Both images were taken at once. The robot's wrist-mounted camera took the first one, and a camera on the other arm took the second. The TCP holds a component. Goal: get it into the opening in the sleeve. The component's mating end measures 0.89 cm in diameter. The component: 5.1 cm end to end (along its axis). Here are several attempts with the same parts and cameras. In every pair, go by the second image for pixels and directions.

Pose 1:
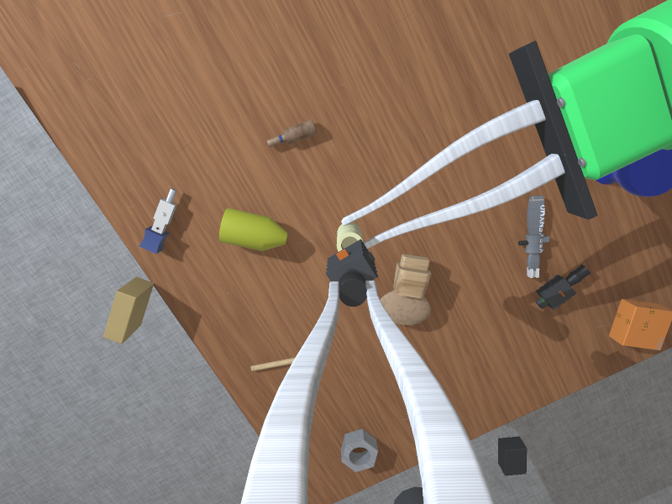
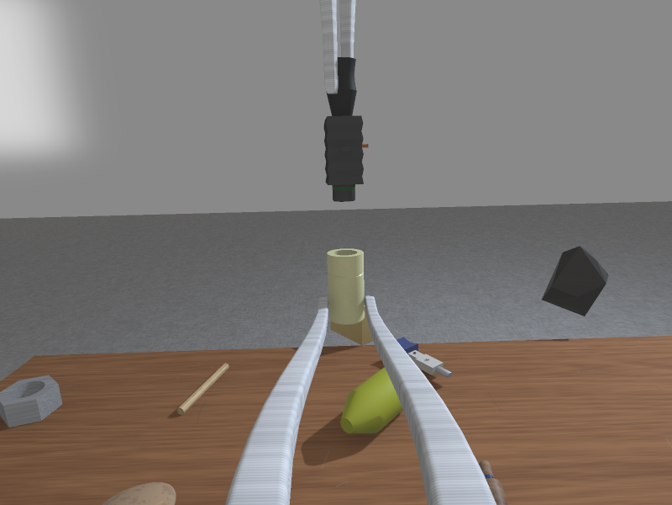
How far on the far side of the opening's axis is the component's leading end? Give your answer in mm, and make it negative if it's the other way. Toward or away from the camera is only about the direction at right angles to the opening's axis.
0.0

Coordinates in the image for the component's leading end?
(344,200)

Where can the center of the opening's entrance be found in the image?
(345,252)

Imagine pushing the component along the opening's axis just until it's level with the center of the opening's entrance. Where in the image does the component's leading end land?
(345,252)

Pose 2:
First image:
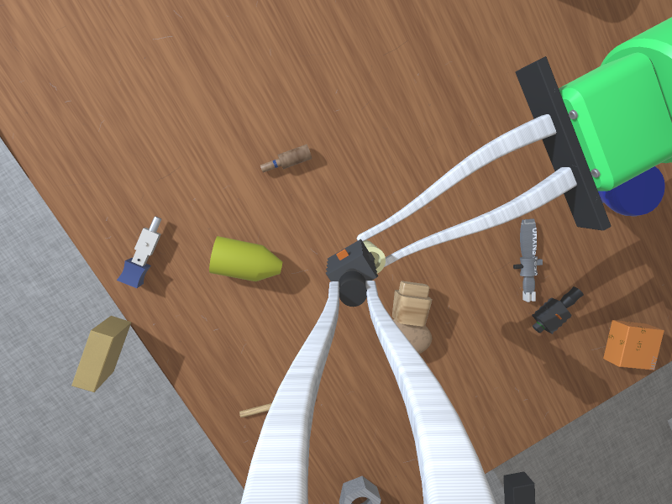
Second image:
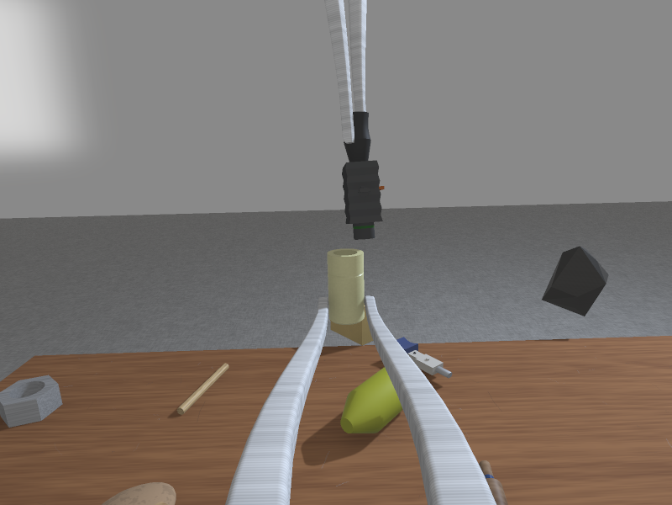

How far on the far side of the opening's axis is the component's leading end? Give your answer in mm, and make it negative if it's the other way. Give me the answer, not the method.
+8.8

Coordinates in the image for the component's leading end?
(364,238)

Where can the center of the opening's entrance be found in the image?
(345,252)

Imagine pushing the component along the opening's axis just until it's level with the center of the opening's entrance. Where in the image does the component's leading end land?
(364,247)

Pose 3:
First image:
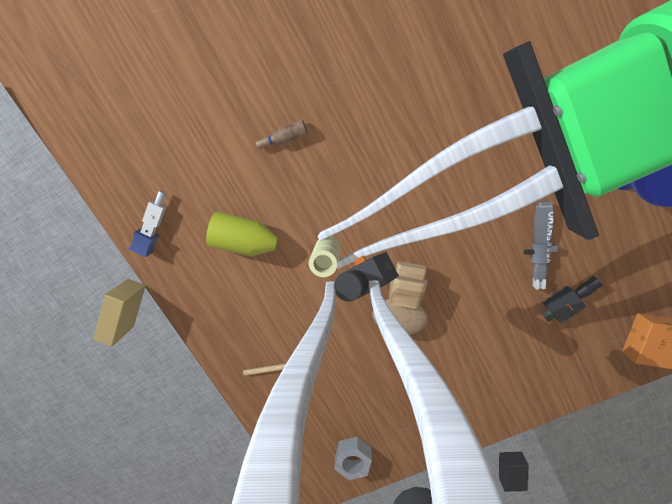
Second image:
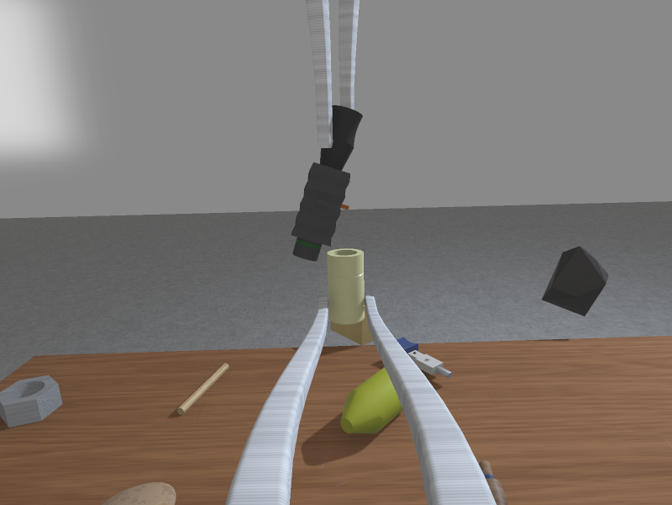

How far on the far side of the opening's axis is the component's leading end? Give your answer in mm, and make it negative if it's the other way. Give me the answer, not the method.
-24.4

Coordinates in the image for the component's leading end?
(304,257)

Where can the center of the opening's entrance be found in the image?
(345,252)

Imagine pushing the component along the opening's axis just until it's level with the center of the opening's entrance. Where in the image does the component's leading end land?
(305,269)

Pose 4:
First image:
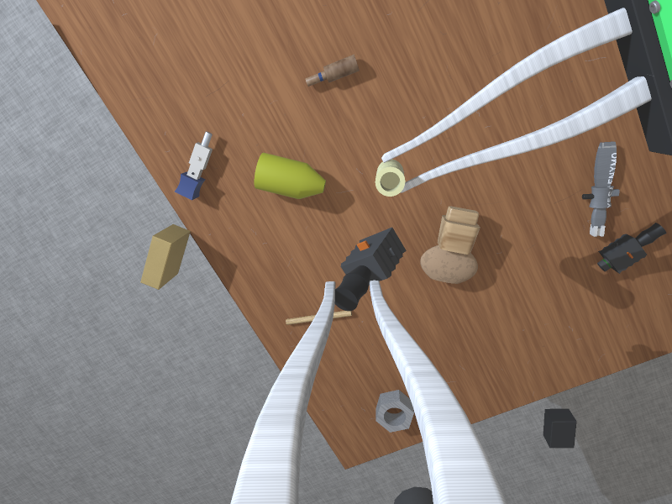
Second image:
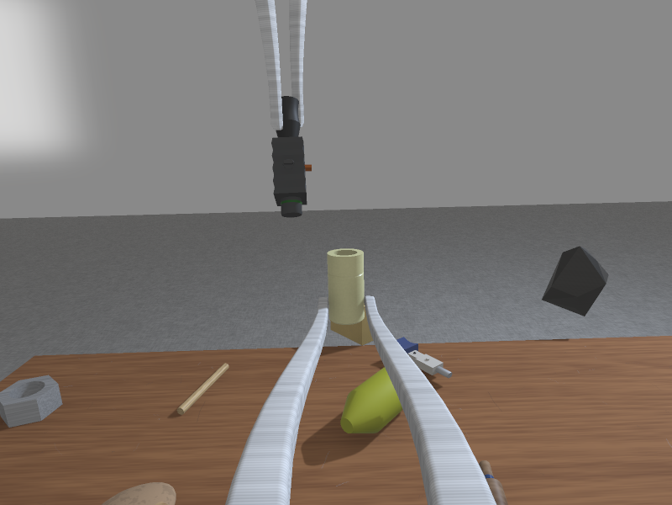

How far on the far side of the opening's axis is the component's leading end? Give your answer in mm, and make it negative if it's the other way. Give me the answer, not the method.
+12.8

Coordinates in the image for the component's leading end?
(291,215)

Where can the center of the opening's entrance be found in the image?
(345,252)

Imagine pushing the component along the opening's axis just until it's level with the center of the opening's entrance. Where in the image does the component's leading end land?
(293,247)

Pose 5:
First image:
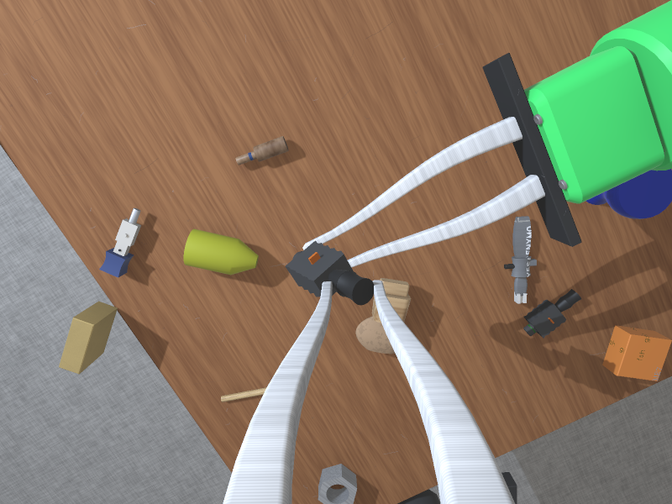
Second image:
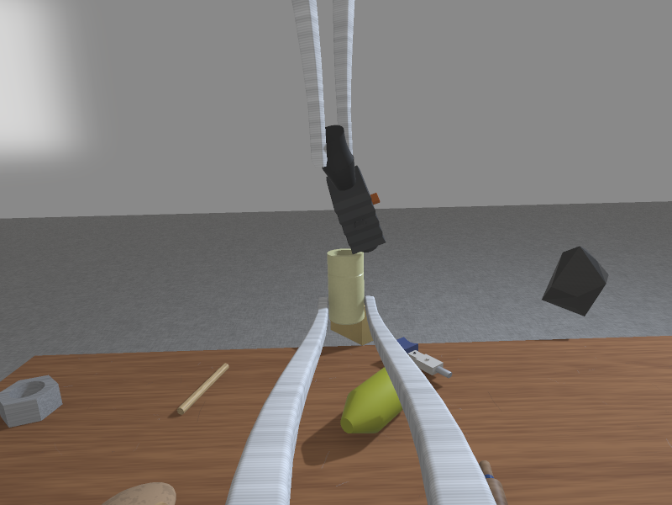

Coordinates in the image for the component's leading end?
(368,244)

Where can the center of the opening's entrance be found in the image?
(345,252)

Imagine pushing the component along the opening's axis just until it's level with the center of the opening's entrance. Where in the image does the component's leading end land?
(368,252)

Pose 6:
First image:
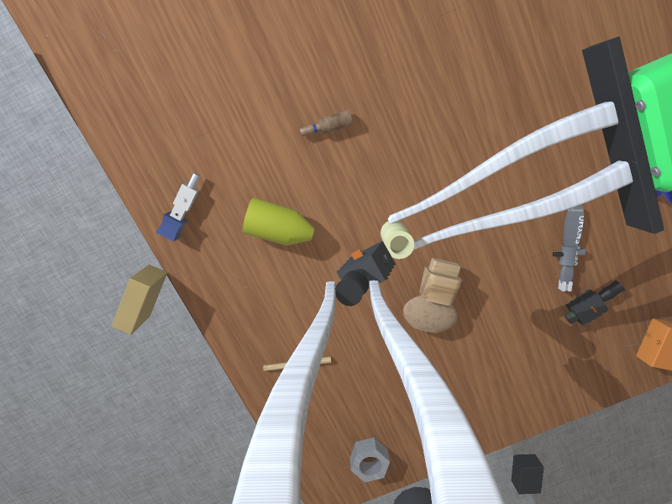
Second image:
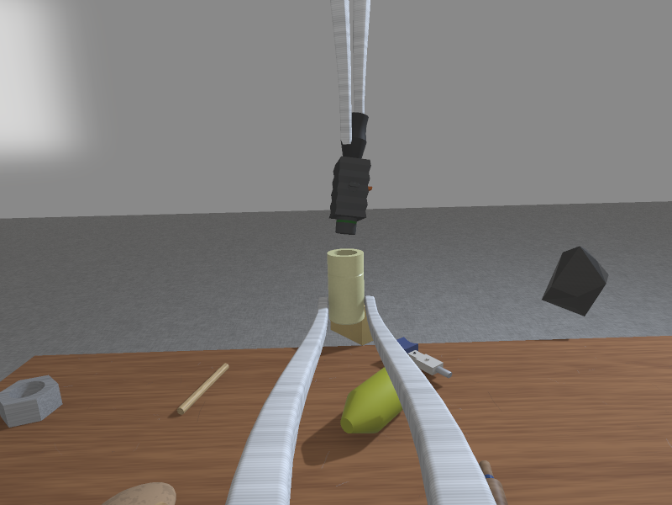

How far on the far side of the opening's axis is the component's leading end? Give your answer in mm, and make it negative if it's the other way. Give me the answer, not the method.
+13.7

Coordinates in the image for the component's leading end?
(345,233)

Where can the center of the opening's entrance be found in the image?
(345,252)

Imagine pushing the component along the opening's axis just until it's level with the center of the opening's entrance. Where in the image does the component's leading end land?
(345,245)
